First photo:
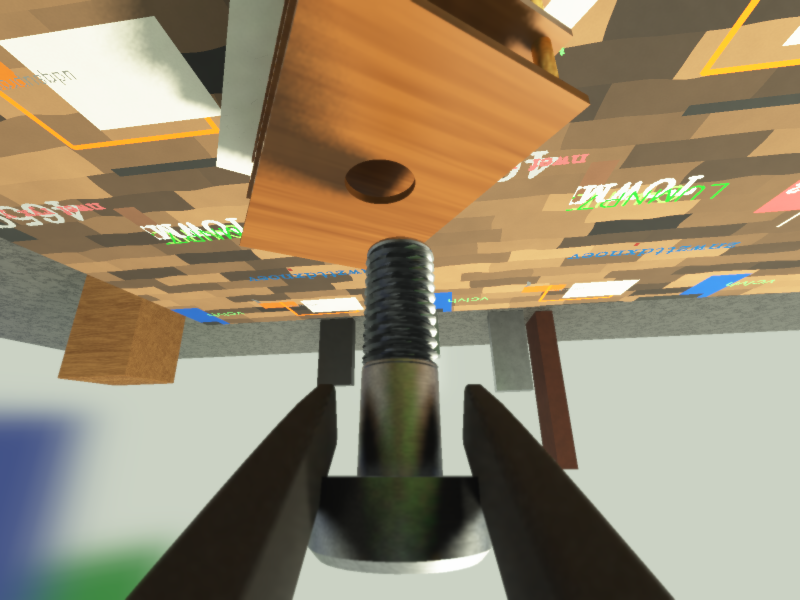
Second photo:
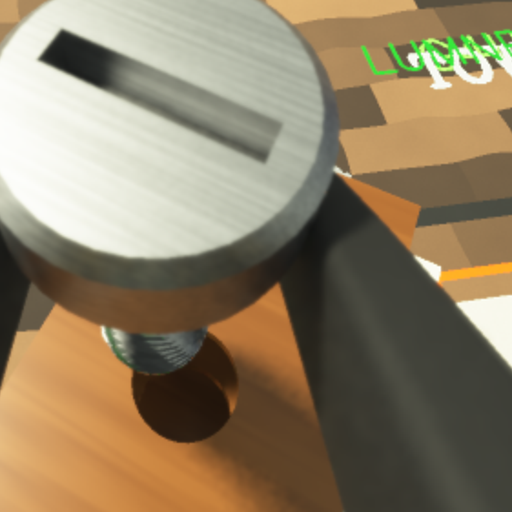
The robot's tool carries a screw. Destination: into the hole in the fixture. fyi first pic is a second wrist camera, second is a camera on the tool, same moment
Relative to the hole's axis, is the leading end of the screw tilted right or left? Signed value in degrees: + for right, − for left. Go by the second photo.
-1
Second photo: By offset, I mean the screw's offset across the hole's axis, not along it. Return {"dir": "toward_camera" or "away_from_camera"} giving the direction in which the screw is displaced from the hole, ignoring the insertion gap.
{"dir": "away_from_camera"}
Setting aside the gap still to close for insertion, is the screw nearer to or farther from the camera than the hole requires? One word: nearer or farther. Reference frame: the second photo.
farther
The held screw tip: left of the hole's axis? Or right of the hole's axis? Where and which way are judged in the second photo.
left
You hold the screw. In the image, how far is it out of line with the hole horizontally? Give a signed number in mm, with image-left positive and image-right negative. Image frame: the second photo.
+5.6 mm
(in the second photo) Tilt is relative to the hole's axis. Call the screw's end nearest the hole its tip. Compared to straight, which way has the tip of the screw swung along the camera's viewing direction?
Away from the camera
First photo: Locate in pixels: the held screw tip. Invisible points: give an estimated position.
(399, 254)
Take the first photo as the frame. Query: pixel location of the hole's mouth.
(380, 183)
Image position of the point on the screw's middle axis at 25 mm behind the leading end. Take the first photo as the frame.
(399, 334)
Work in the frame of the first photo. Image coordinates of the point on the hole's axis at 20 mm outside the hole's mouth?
(380, 242)
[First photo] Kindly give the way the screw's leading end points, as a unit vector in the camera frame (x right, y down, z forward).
[0.00, -0.91, 0.42]
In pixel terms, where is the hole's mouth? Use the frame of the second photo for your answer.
(184, 380)
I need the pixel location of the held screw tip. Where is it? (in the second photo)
(154, 316)
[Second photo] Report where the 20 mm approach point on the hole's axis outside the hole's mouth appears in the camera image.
(185, 341)
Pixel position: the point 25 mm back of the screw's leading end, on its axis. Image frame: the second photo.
(154, 266)
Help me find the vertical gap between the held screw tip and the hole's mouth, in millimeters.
22.3
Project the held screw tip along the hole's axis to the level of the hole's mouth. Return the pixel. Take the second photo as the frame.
(157, 362)
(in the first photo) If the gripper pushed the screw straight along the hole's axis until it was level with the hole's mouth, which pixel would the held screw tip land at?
(398, 190)
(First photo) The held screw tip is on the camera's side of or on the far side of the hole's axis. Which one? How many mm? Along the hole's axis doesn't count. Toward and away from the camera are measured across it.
3.3 mm to the far side
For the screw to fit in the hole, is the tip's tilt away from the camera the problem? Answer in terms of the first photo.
Yes
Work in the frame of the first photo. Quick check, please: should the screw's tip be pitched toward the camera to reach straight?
Yes
